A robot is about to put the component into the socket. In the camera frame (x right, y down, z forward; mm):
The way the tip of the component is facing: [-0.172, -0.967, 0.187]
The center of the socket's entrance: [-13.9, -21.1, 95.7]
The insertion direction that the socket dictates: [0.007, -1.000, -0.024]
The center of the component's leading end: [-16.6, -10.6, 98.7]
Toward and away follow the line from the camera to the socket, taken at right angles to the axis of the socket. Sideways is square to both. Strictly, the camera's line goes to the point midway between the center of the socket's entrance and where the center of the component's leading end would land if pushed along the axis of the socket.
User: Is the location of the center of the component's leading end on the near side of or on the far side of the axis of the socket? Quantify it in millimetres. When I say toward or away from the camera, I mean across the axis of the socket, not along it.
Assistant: 3.2 mm to the far side
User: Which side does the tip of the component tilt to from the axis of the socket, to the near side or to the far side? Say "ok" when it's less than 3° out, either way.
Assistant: far side
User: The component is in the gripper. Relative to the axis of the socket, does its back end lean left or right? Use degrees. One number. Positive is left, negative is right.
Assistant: -8
